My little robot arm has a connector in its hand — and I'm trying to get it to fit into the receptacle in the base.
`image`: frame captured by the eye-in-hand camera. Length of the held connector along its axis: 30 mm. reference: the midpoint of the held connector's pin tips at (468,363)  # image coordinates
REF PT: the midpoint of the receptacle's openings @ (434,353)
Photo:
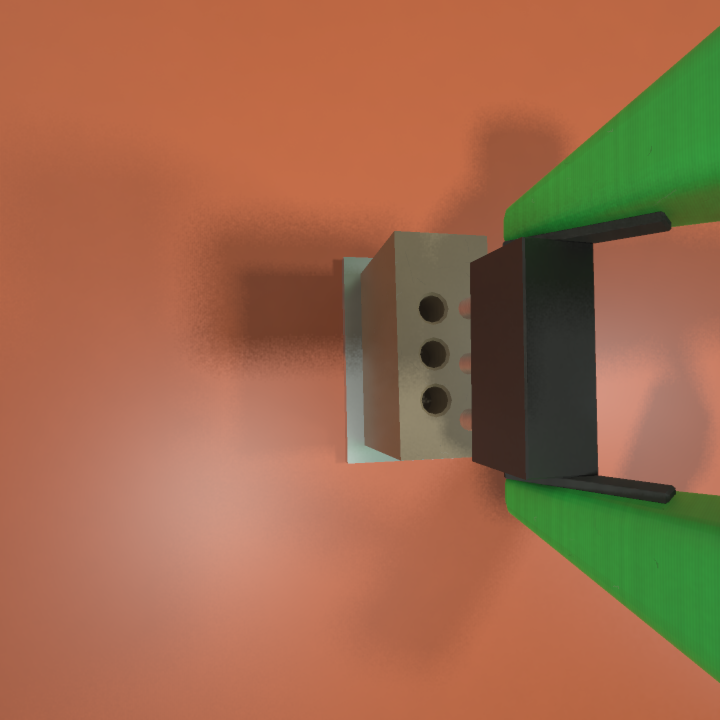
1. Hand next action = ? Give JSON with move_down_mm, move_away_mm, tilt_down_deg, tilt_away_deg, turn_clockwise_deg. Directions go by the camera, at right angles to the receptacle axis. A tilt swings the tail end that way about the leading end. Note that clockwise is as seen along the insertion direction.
{"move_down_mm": -4.0, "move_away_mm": 0.9, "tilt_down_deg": -3, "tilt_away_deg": -2, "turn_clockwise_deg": -1}
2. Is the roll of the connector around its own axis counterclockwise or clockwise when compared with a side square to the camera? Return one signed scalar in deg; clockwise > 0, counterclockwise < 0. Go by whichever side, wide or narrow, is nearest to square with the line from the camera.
3.9
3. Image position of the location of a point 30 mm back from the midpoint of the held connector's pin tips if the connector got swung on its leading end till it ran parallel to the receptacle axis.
(552,348)
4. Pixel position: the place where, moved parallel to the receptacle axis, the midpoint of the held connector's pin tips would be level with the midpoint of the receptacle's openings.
(434,369)
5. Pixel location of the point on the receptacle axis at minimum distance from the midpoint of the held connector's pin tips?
(468,344)
